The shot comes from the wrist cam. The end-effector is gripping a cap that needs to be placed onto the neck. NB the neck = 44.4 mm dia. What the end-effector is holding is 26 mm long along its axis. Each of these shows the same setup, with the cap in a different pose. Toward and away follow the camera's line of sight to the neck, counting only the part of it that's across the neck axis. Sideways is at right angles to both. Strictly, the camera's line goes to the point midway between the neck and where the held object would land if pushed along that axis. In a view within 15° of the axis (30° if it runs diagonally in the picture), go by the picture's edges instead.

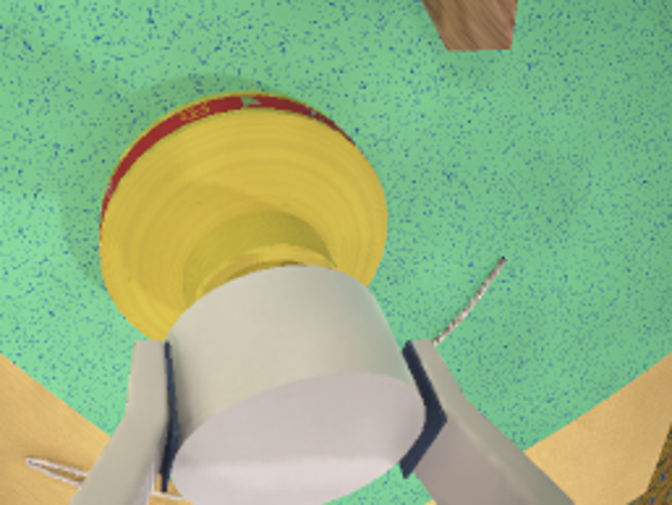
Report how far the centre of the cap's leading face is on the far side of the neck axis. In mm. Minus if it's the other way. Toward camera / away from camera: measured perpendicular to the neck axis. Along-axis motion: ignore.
-18.7
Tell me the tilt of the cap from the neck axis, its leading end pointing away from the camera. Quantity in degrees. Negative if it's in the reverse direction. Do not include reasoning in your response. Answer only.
-4
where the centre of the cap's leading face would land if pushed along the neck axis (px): (246, 264)

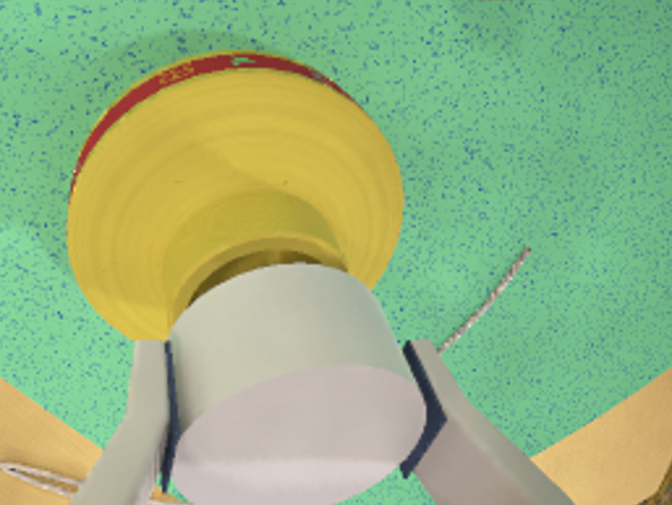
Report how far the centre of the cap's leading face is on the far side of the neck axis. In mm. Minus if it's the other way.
0.0
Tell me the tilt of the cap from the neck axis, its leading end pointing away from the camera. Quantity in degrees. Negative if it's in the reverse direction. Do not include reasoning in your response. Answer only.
0
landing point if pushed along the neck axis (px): (264, 314)

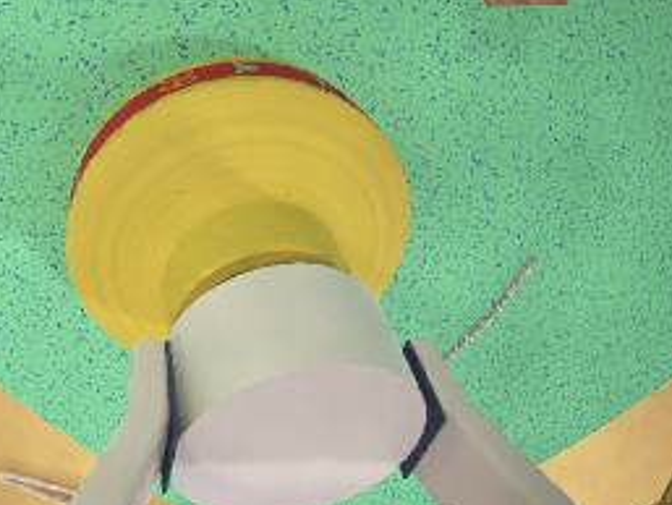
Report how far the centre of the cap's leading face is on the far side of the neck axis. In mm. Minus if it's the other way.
-0.1
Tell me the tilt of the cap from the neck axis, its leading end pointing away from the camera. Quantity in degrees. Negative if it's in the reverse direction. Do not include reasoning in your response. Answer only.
-1
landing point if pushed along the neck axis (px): (268, 328)
